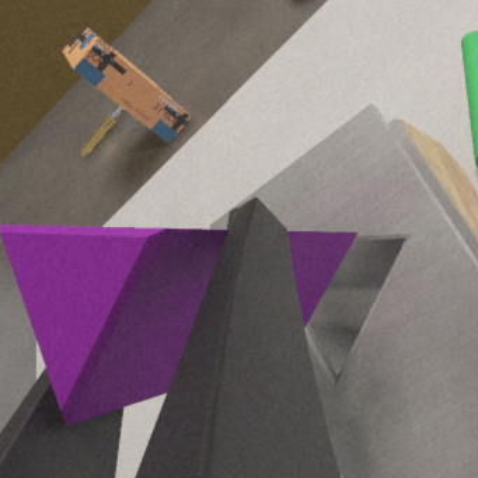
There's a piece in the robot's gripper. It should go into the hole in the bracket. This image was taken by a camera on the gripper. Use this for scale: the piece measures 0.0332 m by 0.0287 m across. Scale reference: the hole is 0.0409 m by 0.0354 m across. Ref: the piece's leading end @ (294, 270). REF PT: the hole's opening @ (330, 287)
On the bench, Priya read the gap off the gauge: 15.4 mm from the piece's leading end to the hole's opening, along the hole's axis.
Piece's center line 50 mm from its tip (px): (164, 283)
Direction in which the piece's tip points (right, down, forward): [0.46, 0.07, 0.88]
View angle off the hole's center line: 23°
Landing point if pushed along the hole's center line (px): (320, 269)

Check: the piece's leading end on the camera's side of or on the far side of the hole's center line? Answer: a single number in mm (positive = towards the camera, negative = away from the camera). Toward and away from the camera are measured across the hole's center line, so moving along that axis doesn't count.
-2.3

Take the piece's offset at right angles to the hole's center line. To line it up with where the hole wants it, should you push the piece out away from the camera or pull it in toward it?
Pull in

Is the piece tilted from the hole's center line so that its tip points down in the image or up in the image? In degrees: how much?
Up, 1°

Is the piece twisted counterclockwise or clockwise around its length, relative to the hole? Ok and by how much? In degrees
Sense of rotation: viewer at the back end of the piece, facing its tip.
Clockwise, 4°

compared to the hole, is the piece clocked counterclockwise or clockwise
clockwise

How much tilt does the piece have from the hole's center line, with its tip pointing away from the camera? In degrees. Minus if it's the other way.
-2

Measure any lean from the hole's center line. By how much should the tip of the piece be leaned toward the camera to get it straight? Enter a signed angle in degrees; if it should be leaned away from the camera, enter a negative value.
-2°
